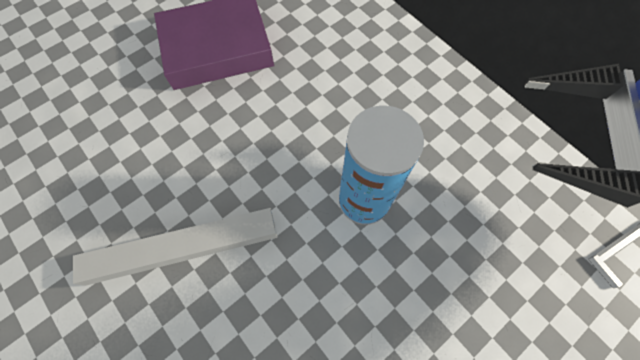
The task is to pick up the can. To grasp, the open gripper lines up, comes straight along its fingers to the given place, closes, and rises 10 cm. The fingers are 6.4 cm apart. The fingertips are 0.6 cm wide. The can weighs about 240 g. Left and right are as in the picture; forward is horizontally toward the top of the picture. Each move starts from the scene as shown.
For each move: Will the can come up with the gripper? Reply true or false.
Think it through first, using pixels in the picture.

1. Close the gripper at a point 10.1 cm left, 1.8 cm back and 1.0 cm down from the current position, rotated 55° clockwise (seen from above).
Open fingertips: (346, 171) and (423, 133)
Their height above the table: 12.6 cm
Way in: clear.
The fingers overlap it by 2.0 cm from their tips.
Width at the pads: 5.0 cm
Once gripped, the pads press on it about 15° from head-on.
Weight: about 240 g
Center of mass: (372, 175)
The pads can hold that.
Answer: true

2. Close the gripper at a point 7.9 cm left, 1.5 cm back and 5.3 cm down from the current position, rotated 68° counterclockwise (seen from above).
Open fingertips: (369, 155) and (440, 190)
Their height above the table: 8.3 cm
Way in: a finger hits the can at (377, 141).
Answer: false

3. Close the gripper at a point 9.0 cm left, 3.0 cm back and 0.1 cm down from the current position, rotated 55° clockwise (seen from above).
Open fingertips: (364, 182) and (445, 142)
Their height above the table: 13.5 cm
Way in: clear.
The fingers overlap it by 0.4 cm from their tips.
They meet a corner or a slope.
That's too steep for friction to hold.
Answer: false
